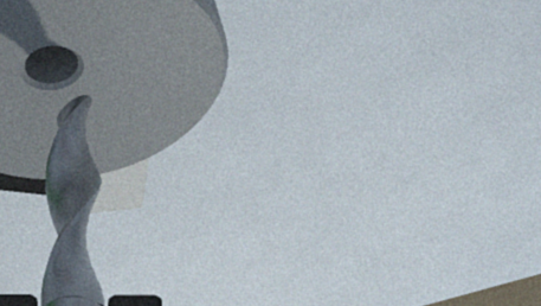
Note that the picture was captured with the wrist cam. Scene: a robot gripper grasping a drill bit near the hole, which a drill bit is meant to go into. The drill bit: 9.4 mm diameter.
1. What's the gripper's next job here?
Swing the drill bit's back end 5.7° to the right and 6.4° further from the camera, pivoting on its leading end. Move the drill bit 3 mm to the left and 5 mm nearer to the camera. Then push it straight in.
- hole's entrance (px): (52, 68)
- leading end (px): (73, 111)
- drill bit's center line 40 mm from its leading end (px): (72, 302)
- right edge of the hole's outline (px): (78, 65)
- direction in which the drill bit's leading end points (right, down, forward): [0.00, -0.74, 0.67]
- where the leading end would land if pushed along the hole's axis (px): (70, 85)
